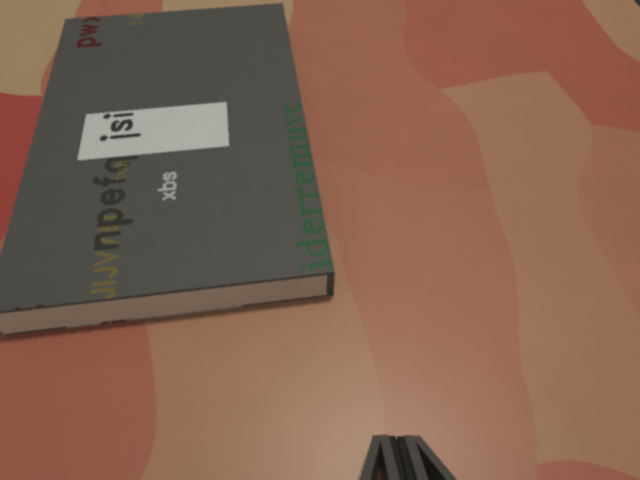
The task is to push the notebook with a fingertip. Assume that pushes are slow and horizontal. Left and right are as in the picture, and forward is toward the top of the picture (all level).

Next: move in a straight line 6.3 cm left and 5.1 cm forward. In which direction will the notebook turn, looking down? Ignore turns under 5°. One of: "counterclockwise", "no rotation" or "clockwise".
clockwise

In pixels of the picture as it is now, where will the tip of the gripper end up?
[152, 258]

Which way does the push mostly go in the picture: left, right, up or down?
left

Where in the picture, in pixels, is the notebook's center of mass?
[175, 132]
